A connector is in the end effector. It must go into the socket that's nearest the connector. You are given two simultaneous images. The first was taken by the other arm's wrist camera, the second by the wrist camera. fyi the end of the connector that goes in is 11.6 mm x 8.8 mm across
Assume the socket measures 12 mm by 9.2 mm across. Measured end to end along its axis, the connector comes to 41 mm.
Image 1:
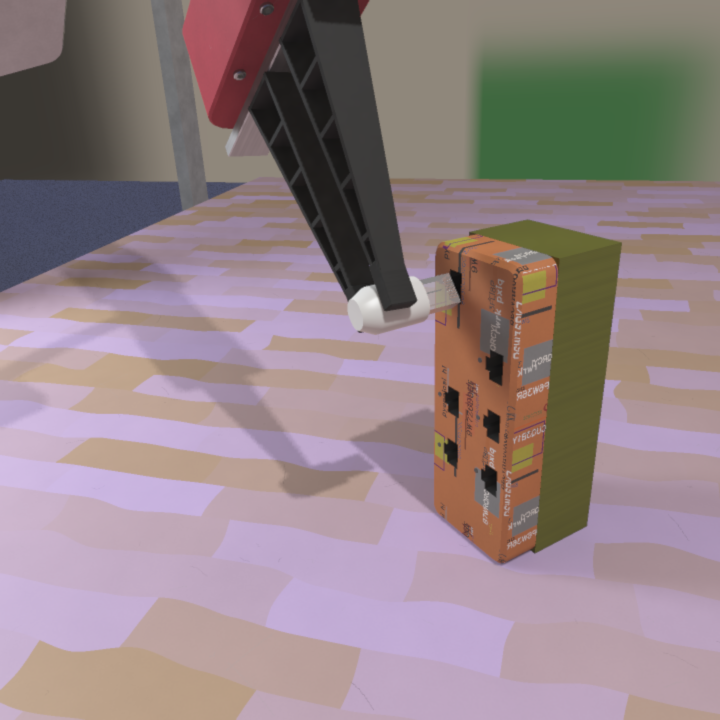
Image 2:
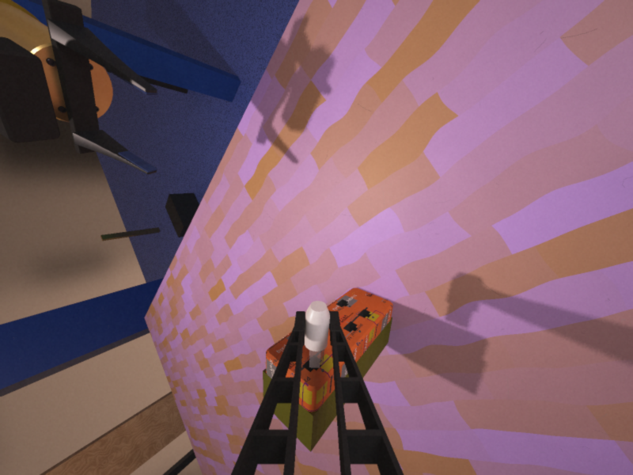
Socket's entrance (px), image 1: [455, 286]
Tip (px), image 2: [314, 360]
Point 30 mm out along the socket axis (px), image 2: [314, 324]
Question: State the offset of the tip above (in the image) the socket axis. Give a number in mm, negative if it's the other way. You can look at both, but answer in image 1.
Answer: -1.0
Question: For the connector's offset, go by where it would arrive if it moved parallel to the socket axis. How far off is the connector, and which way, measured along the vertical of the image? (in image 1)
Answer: 1.0 mm toward the bottom
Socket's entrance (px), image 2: [312, 363]
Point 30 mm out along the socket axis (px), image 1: [387, 304]
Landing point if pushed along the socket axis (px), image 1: [454, 289]
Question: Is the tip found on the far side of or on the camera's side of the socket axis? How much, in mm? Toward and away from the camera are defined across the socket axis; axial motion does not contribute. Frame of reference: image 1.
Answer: 1.1 mm to the far side
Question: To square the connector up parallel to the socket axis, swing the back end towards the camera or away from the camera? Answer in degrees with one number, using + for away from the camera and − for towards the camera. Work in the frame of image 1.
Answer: -1
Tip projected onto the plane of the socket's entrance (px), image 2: [314, 362]
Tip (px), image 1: [450, 290]
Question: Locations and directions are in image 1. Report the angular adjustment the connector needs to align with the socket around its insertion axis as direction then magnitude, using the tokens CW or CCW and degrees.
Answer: CW 39
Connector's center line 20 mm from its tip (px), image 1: [406, 302]
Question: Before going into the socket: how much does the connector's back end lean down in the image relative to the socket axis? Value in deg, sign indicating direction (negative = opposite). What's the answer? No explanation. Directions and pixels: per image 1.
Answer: 0
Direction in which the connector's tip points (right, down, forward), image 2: [-0.06, 0.95, 0.30]
